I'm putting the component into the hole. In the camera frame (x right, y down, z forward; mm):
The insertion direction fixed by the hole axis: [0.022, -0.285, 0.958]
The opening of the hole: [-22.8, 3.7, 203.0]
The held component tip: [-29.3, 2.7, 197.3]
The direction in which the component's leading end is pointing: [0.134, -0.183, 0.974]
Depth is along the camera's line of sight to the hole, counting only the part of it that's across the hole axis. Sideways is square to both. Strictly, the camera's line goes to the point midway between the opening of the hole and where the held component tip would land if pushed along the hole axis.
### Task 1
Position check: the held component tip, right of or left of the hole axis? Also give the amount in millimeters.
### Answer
left, 7 mm
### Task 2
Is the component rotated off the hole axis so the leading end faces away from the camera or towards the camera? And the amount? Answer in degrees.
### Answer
away, 2°
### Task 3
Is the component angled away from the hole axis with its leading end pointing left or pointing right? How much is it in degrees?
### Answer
right, 8°
